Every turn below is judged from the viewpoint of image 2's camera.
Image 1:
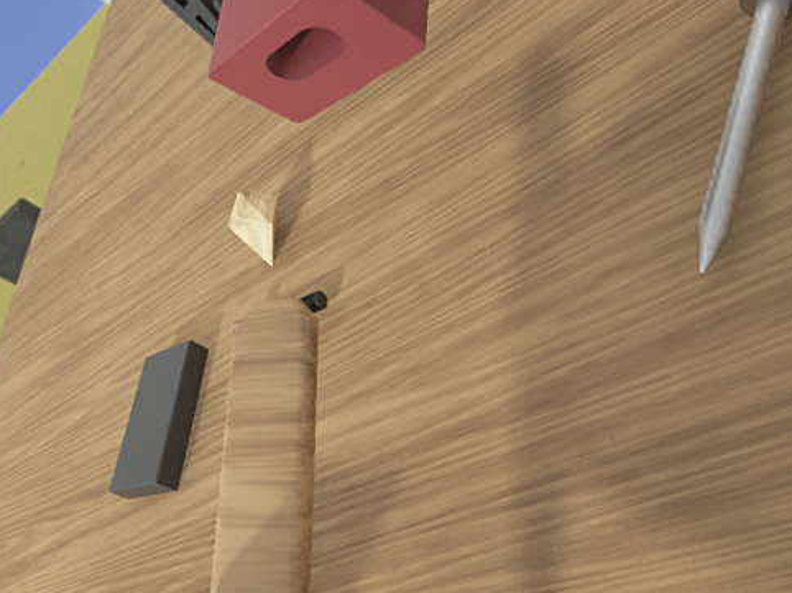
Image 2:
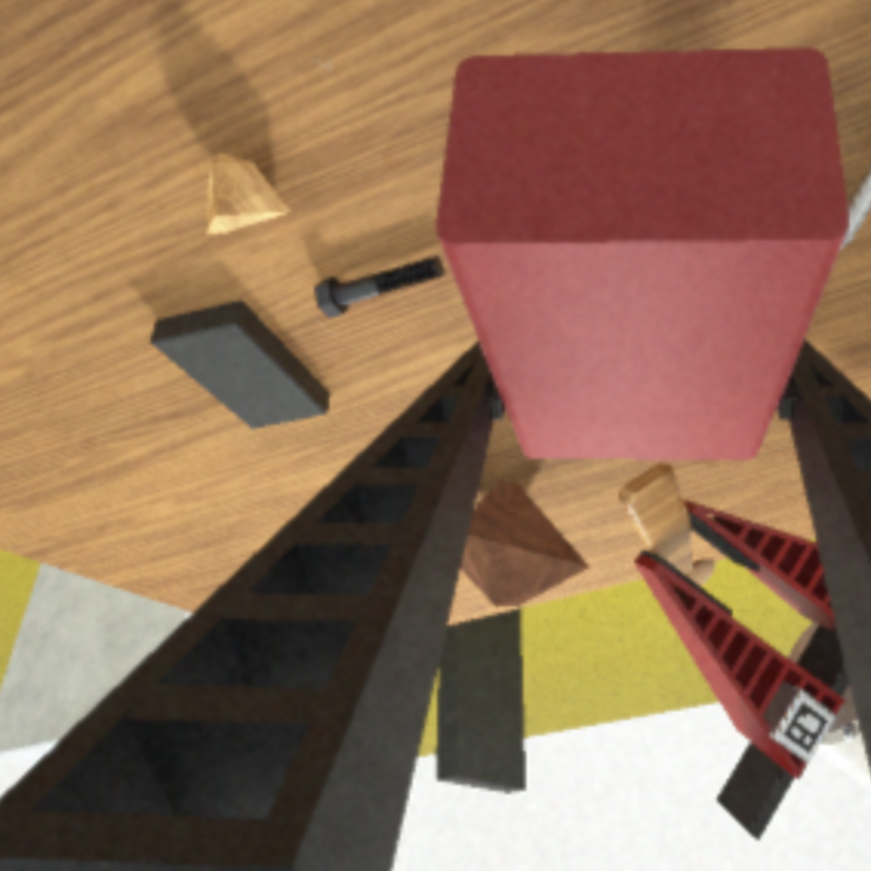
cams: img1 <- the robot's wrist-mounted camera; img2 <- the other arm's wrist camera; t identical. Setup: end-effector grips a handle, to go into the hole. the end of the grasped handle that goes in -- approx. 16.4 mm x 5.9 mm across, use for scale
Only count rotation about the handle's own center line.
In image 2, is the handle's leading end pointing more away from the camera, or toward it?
Toward
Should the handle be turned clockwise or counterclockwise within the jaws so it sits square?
Counterclockwise
